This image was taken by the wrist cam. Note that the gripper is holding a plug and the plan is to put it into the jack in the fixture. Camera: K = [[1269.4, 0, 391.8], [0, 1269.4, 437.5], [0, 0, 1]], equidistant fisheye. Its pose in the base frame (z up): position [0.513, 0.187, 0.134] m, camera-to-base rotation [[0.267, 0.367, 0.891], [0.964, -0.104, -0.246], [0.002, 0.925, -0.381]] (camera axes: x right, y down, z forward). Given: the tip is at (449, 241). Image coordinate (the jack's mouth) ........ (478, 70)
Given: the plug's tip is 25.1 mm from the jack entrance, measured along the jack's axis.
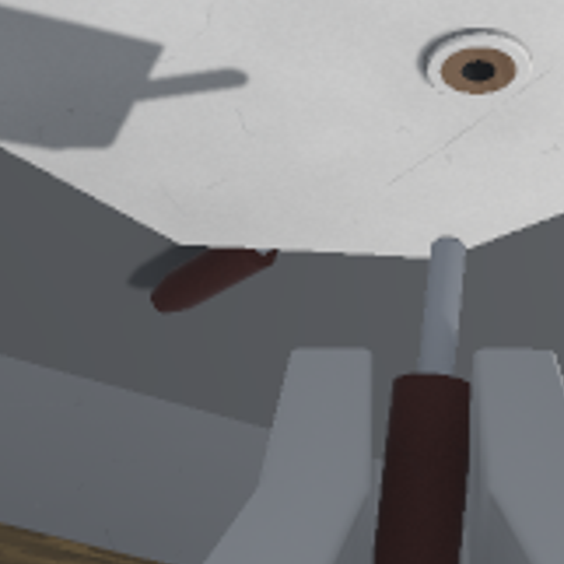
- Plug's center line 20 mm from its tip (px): (432, 404)
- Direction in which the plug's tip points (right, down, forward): [0.11, -0.95, 0.28]
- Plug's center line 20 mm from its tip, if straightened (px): (453, 398)
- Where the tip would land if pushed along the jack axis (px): (444, 73)
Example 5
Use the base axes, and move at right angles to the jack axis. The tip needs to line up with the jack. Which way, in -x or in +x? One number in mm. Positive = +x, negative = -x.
1
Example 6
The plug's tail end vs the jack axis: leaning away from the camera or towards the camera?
Away
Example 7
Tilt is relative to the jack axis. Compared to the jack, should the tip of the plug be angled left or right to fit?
Left.
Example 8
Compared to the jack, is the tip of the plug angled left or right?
Right.
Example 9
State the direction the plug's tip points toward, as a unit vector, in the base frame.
[-0.07, 0.13, -0.99]
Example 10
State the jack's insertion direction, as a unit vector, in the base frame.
[0.00, 0.00, -1.00]
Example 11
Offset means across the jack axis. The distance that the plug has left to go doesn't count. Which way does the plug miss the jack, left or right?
left
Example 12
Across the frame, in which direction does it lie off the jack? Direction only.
left
